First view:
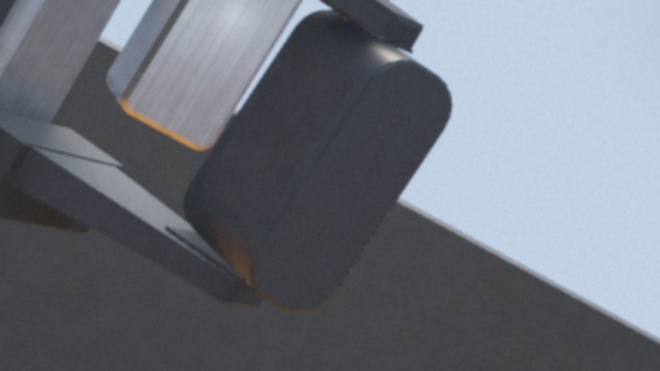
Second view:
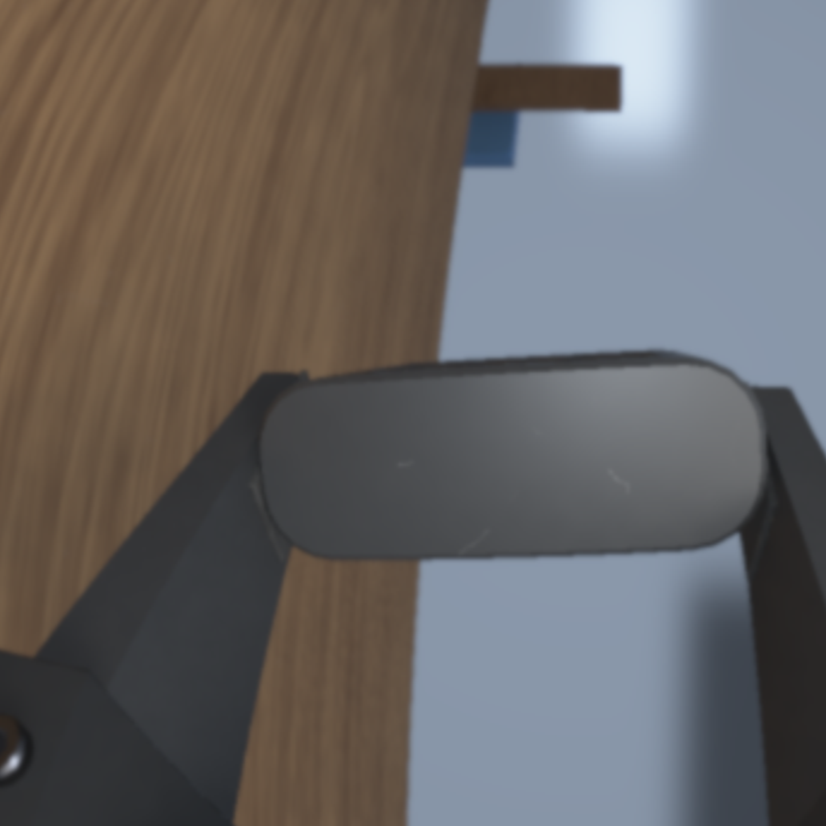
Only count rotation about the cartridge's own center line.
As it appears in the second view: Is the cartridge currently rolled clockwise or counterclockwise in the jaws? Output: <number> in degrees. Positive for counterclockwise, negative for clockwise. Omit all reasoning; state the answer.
5
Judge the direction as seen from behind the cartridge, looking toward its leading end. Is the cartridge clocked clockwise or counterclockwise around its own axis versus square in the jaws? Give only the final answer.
Counterclockwise
